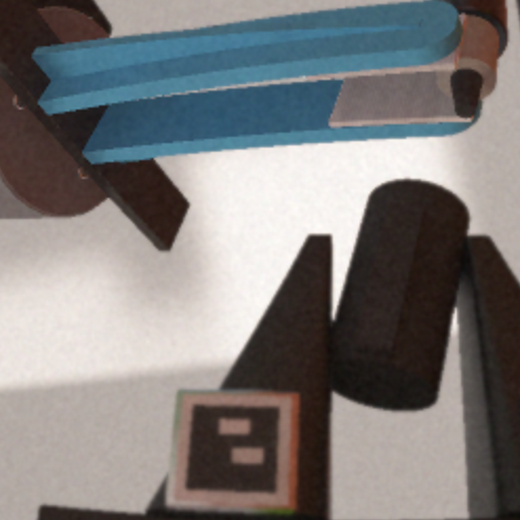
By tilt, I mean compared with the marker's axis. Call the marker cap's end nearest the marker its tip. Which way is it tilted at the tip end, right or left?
right
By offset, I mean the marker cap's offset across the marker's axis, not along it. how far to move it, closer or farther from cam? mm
farther, 1.0 mm
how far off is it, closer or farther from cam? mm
closer, 1.0 mm
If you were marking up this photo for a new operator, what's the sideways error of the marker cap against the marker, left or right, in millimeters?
Left, 8.0 mm
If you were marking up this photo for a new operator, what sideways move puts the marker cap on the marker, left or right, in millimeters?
Right, 8.0 mm
